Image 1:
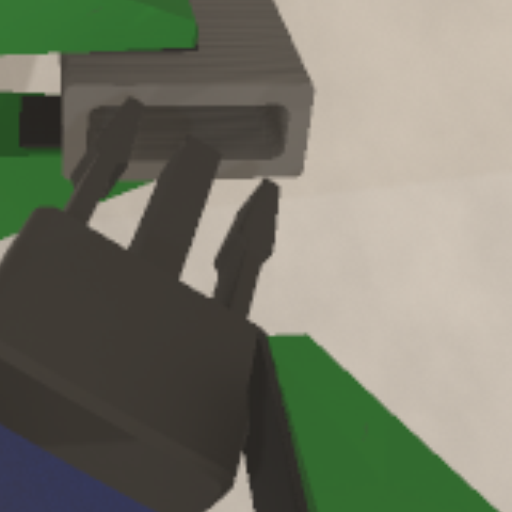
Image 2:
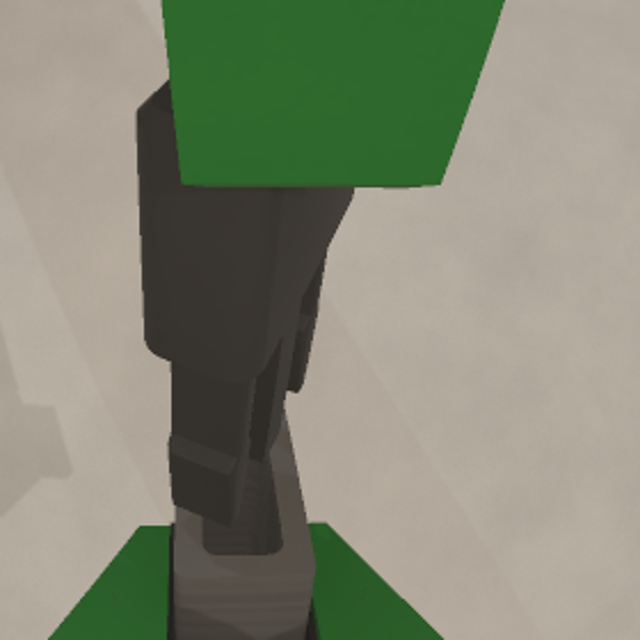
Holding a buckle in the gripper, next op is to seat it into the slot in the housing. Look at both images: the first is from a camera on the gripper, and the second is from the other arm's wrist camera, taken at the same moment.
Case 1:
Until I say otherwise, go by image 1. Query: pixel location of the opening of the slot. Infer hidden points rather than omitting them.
[188, 133]
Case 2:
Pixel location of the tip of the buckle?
[192, 160]
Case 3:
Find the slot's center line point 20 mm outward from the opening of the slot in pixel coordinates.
[207, 220]
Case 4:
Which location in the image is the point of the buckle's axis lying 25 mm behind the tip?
[147, 277]
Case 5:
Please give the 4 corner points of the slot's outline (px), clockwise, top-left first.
[88, 105], [291, 104], [283, 159], [85, 161]
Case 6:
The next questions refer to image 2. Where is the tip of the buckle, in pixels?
[242, 438]
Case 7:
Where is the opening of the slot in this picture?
[237, 476]
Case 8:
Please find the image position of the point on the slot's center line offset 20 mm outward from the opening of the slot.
[243, 335]
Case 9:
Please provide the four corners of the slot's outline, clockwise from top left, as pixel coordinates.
[199, 413], [263, 412], [285, 554], [203, 556]
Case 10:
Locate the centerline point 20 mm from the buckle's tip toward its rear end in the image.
[255, 322]
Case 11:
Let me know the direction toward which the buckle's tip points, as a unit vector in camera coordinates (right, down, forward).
[-0.01, 0.79, 0.62]
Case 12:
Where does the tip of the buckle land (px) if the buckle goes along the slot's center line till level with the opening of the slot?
[240, 477]
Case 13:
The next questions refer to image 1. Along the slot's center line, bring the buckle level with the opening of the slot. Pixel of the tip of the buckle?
[186, 136]
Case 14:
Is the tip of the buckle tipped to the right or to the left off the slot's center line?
Right
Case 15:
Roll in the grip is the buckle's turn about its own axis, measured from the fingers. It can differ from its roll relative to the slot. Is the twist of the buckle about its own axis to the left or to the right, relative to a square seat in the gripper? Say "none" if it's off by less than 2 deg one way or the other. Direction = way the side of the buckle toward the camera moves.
Right
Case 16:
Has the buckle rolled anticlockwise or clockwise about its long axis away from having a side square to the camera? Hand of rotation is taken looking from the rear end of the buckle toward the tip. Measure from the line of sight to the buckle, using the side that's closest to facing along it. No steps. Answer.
Clockwise
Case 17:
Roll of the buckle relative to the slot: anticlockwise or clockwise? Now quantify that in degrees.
25.9 deg clockwise
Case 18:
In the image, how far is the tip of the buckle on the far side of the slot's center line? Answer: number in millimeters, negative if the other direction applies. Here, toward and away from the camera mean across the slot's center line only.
0.4
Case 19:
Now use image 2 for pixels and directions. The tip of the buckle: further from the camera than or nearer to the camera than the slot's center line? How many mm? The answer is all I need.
0.1 mm nearer
